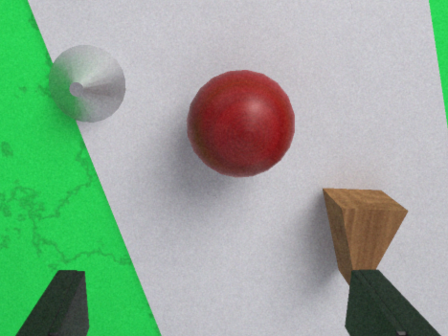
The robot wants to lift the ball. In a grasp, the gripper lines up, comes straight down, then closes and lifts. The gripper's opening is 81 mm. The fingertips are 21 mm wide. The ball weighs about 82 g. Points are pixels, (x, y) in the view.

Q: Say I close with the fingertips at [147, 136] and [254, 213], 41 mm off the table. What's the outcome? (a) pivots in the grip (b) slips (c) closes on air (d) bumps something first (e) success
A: b
